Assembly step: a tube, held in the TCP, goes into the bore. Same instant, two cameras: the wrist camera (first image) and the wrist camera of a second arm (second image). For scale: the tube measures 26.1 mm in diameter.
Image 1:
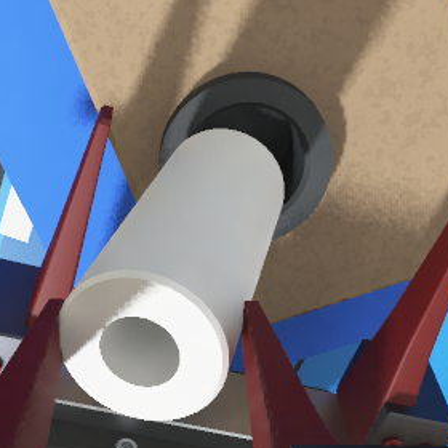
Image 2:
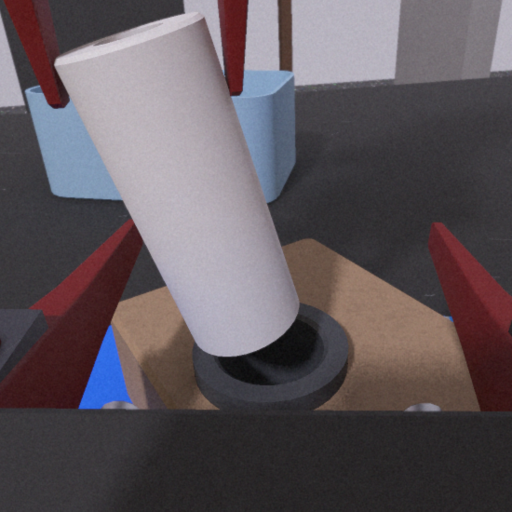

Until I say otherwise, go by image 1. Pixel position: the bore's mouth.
(246, 167)
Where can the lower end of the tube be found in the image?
(223, 189)
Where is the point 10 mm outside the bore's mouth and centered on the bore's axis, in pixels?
(250, 183)
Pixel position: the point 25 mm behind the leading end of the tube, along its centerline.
(197, 239)
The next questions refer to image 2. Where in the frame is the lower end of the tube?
(246, 314)
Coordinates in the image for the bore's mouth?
(270, 343)
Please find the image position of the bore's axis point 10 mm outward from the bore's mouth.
(269, 311)
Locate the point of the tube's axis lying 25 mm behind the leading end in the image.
(209, 226)
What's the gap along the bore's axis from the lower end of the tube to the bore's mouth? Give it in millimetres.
10.8 mm
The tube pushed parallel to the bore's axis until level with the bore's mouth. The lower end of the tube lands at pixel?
(248, 350)
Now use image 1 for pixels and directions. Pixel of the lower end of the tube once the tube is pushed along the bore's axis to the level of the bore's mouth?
(219, 171)
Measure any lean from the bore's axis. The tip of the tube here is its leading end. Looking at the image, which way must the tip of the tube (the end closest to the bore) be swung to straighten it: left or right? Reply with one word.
left
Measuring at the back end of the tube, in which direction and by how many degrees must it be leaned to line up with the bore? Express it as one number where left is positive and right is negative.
-15°
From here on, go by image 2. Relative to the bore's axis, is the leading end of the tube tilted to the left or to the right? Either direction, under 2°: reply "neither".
Right
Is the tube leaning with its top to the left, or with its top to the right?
Top to the left
